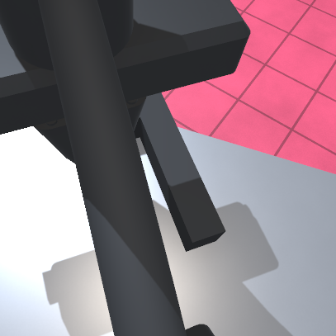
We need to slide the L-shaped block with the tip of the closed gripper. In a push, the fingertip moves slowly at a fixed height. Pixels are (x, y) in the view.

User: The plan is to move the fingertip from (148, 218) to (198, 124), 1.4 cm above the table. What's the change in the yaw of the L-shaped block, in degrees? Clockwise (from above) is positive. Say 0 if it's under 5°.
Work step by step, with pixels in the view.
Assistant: In the view, it goes mostly up.
The center of mass is at (151, 152).
The push's line passes right of the center of mass.
Pushing up, right of the center of mass, turns it counterclockwise.
Answer: -56
